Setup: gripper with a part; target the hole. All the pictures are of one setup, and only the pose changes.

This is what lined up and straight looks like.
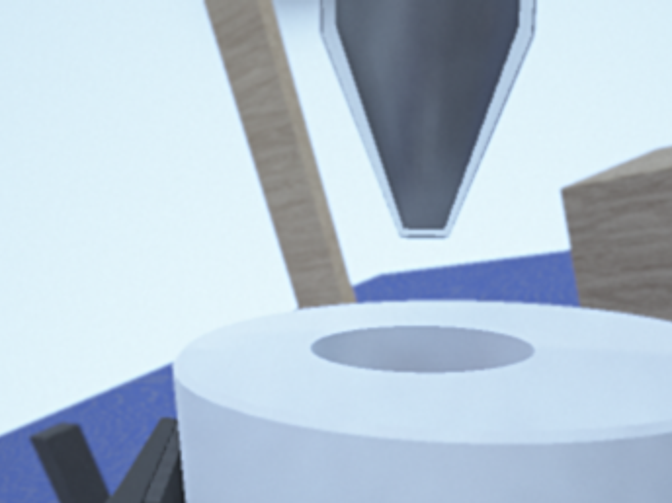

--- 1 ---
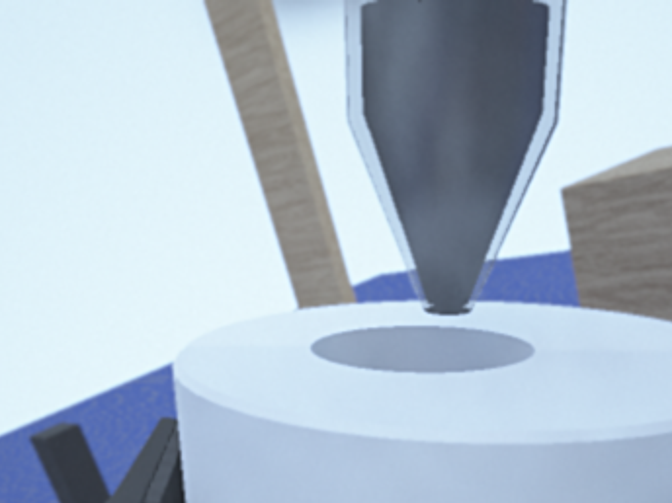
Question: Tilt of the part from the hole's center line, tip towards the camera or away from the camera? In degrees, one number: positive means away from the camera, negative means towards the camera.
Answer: 3
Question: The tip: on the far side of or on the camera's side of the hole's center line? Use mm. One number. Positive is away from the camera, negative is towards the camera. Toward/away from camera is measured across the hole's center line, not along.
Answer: -0.3
